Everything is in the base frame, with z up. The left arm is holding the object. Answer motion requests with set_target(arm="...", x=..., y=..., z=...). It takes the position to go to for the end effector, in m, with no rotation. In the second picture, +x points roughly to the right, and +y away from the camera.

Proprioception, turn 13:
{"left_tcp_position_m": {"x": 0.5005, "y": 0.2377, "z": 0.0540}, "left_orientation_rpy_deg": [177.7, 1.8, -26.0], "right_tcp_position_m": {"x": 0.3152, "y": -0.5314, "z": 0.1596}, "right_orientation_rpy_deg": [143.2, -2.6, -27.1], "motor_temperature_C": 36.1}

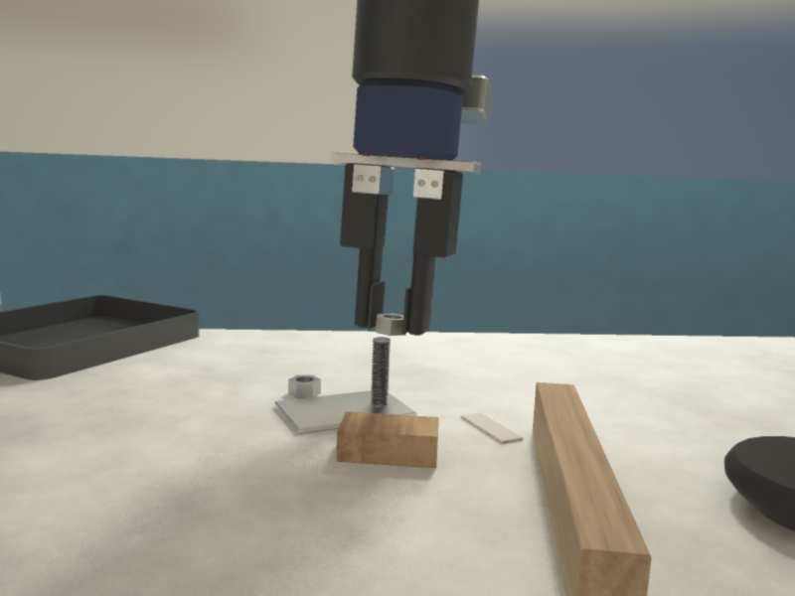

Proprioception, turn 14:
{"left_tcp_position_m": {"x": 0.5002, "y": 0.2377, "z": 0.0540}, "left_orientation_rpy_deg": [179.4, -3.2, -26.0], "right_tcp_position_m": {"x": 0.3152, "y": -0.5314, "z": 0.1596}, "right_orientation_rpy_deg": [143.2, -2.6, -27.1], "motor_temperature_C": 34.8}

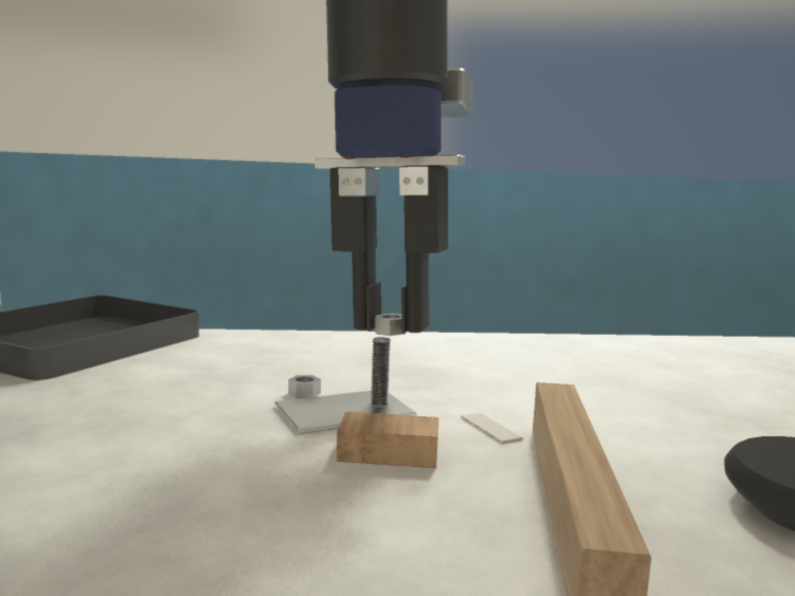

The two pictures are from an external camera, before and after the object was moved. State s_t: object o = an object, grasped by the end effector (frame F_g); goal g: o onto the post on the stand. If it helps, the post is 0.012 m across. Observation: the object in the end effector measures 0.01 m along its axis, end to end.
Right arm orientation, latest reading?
[143.2, -2.6, -27.1]

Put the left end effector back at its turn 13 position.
set_target(arm="left", x=0.5005, y=0.2377, z=0.0540)

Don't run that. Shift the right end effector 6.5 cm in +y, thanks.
set_target(arm="right", x=0.3152, y=-0.4664, z=0.1596)
